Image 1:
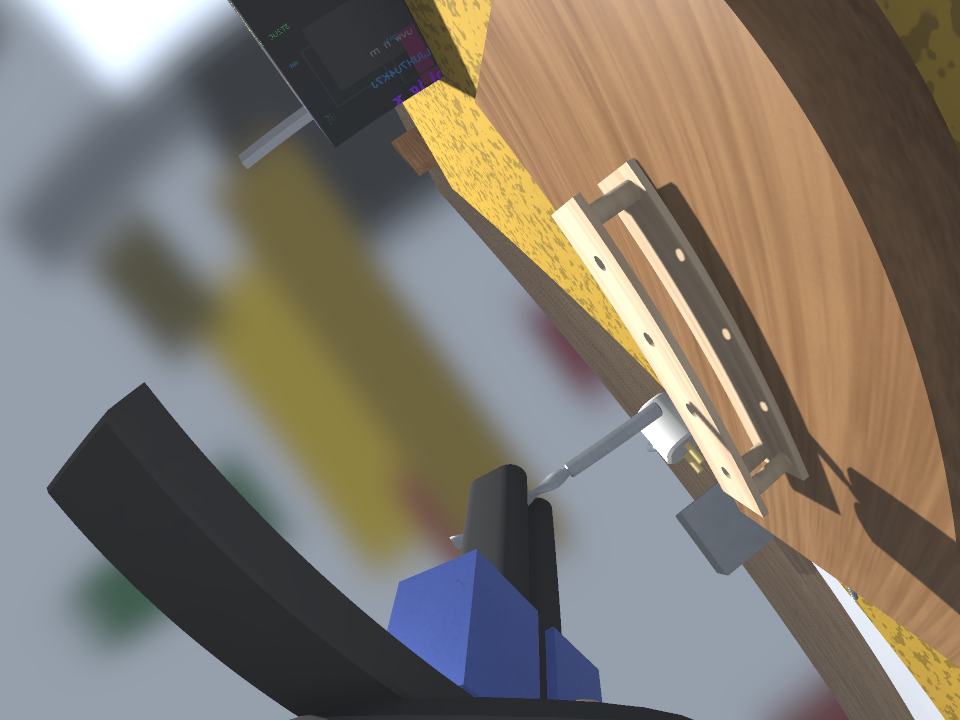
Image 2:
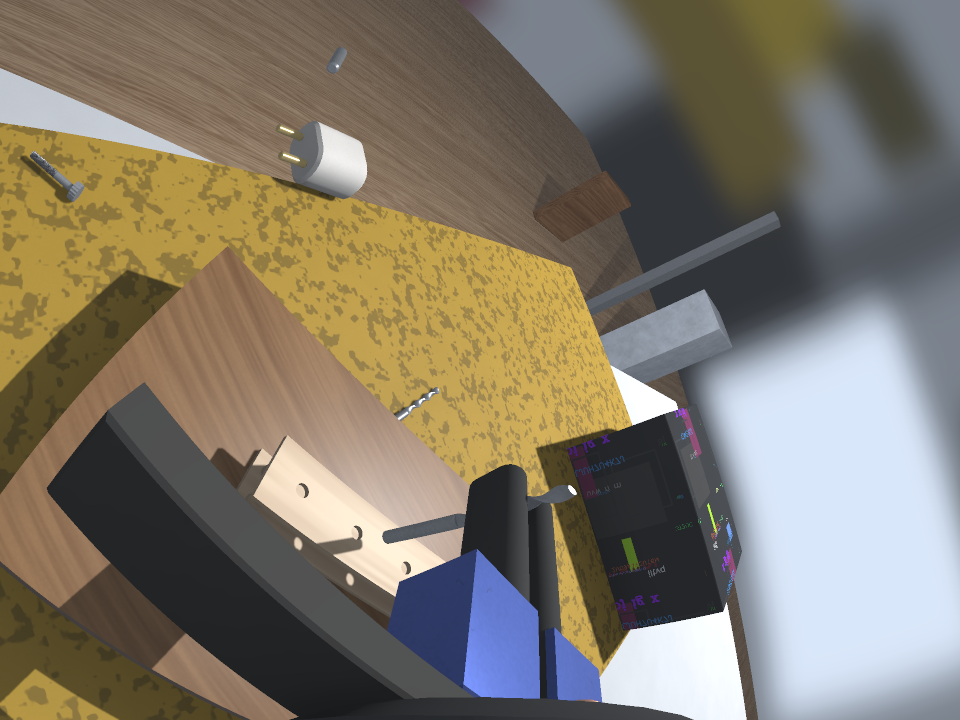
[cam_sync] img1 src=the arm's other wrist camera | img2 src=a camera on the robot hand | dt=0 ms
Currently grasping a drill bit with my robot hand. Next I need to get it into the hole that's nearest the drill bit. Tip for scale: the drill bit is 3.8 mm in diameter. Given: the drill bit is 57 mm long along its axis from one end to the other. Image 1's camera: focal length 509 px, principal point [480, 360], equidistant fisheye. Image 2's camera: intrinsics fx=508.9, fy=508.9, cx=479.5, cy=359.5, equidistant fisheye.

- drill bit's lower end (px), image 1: [658, 407]
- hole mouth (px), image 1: [691, 410]
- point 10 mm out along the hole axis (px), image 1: [659, 436]
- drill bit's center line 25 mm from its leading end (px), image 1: [570, 469]
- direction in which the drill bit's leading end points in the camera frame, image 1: [0.83, -0.56, -0.02]
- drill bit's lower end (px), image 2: [386, 537]
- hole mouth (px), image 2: [357, 532]
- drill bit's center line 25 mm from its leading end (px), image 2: [455, 521]
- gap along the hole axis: 6.3 mm
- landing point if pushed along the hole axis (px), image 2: [371, 540]
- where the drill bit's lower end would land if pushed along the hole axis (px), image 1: [679, 391]

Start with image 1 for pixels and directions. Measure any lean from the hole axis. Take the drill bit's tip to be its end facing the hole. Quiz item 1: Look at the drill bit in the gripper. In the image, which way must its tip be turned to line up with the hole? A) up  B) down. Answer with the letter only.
A

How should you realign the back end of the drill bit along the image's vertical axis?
Tilt it down

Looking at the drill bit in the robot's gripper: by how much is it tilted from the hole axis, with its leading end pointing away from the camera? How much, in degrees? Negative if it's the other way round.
-1

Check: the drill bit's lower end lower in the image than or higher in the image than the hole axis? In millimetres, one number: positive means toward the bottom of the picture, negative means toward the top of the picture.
-5.3

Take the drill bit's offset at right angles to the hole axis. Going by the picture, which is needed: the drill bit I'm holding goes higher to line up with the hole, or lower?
lower
